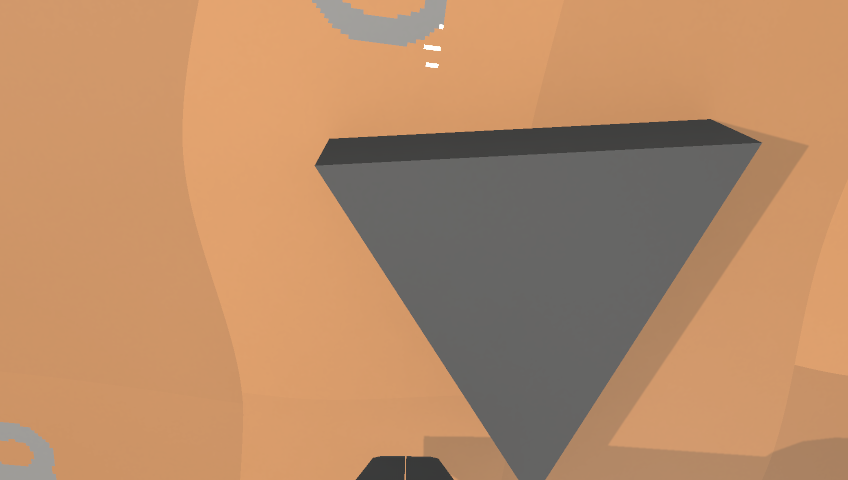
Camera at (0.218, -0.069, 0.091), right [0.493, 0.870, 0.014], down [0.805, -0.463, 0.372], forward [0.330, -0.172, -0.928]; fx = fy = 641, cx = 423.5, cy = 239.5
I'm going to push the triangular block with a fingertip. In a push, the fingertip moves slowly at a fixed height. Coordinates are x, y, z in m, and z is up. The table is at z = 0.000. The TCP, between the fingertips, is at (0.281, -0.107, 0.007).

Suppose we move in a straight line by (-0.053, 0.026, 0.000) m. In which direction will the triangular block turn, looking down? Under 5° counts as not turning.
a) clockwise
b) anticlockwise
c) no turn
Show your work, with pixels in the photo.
The push goes from (405, 464) to (373, 98).
In the photo, it goes mostly up.
The center of mass is at (526, 265).
The push's line passes left of the center of mass.
Pushing up, left of the center of mass, turns it clockwise.
Answer: a
